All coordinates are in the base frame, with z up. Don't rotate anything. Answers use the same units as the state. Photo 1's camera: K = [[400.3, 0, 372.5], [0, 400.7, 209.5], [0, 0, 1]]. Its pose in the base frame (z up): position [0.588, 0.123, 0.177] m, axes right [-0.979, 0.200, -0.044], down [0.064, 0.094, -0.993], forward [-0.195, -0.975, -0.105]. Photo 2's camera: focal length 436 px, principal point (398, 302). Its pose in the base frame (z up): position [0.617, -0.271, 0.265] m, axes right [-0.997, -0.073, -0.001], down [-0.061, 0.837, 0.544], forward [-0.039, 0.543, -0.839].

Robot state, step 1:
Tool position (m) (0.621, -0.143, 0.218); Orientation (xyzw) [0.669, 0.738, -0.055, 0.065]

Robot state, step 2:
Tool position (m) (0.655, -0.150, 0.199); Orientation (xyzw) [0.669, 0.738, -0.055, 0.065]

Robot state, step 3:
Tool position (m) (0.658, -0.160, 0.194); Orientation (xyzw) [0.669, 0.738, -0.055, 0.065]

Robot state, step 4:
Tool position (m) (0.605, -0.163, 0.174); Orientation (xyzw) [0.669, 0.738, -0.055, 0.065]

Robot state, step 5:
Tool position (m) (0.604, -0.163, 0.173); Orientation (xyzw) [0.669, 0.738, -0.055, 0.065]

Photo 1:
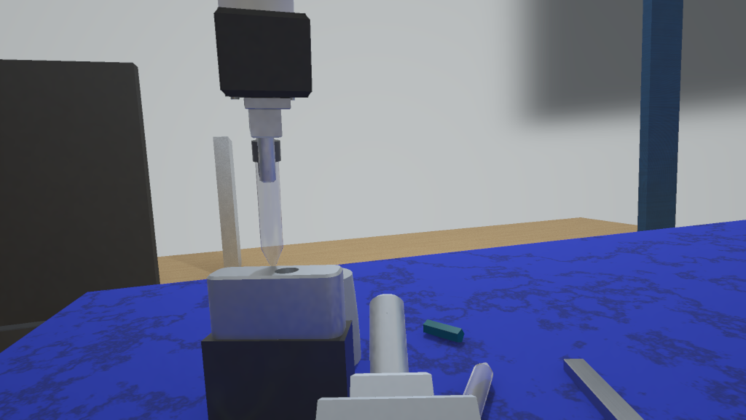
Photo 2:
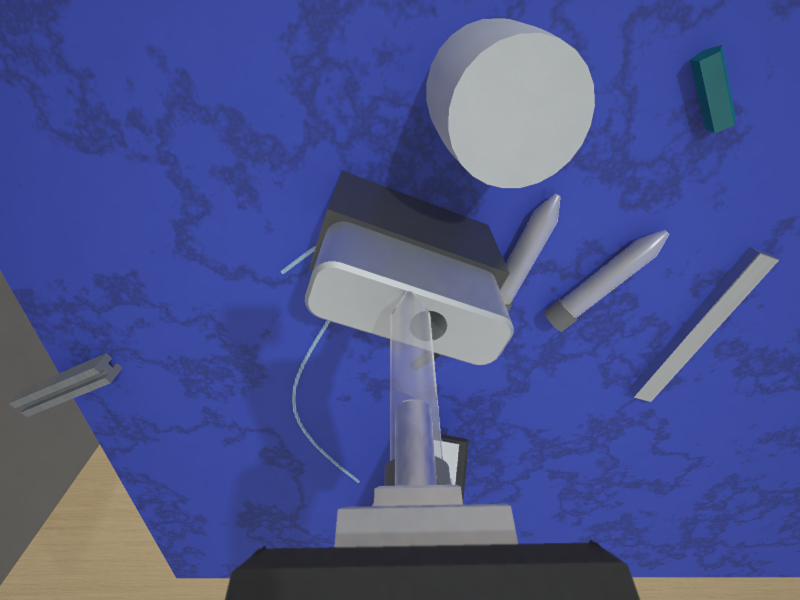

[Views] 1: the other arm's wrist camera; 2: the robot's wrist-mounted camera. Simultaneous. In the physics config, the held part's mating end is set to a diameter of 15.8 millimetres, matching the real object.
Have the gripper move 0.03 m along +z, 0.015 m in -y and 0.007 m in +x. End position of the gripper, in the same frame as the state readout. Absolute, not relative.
(0.611, -0.178, 0.203)

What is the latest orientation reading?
[0.669, 0.738, -0.055, 0.065]
